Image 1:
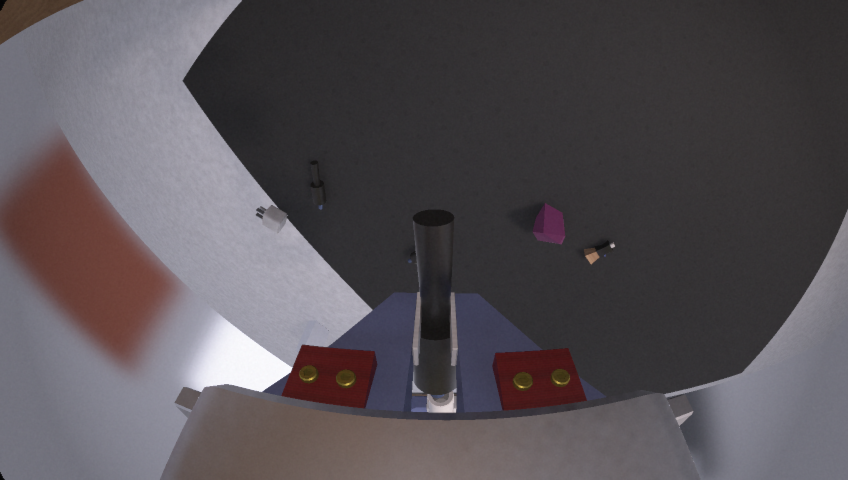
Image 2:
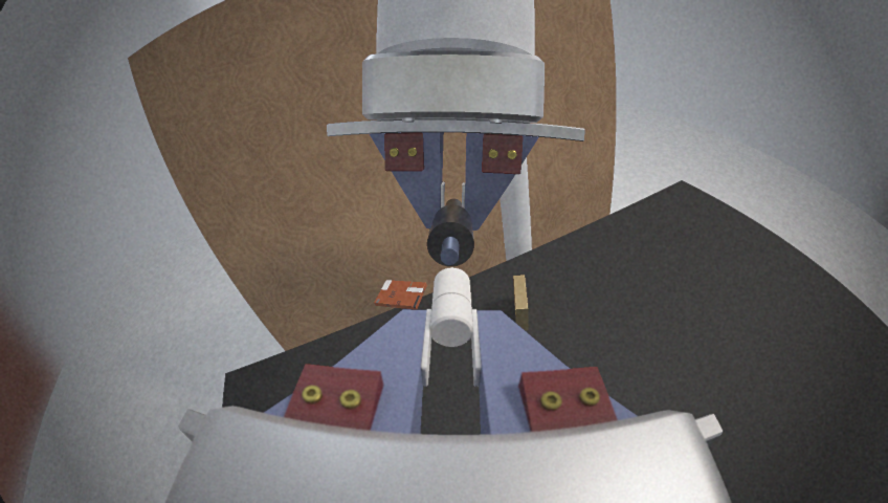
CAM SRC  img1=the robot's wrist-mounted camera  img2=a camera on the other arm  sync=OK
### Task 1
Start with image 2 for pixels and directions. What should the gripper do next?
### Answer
Tilt the grasped insert's tail end 8° toward the camera, pivoting on its tip. Move the grasped insert 0.9 mm right and 3.2 mm away from the camera. Then guide it straight in.
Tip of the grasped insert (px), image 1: [437, 391]
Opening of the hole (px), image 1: [440, 395]
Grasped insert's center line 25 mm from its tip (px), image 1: [436, 353]
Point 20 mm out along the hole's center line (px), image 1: [439, 374]
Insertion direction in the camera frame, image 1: [0.06, 0.80, 0.60]
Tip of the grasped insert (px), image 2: [449, 257]
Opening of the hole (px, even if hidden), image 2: [451, 282]
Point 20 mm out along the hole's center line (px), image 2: [452, 252]
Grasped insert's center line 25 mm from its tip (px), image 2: [451, 234]
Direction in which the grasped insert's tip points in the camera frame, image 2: [-0.04, 0.37, -0.93]
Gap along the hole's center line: 10.8 mm
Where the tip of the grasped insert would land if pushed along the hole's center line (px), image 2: [449, 273]
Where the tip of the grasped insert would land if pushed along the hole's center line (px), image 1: [438, 401]
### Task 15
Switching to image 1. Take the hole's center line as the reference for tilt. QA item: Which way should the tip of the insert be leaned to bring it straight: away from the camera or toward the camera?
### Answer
The tip should be leaned 8° away from the camera.
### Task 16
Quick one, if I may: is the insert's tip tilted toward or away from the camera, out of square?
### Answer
Toward
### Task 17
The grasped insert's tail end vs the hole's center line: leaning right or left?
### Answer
Right
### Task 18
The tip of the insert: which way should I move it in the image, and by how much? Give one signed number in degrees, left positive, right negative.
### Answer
-2°
